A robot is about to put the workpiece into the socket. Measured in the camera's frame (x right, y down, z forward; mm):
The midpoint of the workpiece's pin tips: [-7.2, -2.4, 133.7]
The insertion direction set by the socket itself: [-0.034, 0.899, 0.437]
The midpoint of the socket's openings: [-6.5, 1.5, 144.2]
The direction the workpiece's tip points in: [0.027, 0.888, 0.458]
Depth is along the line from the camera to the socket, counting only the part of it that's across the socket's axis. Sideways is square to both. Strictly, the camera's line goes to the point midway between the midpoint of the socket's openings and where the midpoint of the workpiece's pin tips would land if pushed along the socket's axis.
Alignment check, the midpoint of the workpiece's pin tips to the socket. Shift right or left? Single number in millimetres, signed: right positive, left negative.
1.3

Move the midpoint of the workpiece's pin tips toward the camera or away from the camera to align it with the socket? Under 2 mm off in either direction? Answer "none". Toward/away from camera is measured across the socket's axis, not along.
Away

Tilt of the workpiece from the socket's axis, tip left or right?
Right

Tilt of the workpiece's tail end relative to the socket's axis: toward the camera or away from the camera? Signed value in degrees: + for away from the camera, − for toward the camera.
-1.2
